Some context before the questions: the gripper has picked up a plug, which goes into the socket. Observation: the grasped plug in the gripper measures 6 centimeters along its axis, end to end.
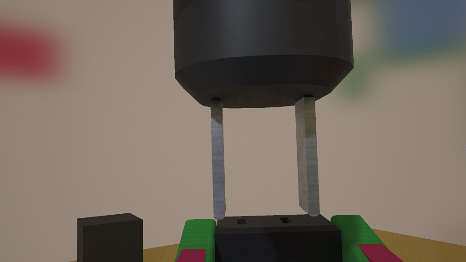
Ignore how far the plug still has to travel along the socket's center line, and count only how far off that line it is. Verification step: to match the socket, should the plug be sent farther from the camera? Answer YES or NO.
YES
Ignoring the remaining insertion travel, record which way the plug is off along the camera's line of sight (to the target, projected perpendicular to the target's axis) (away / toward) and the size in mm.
Toward, 49.8 mm
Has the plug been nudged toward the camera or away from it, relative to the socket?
Toward it
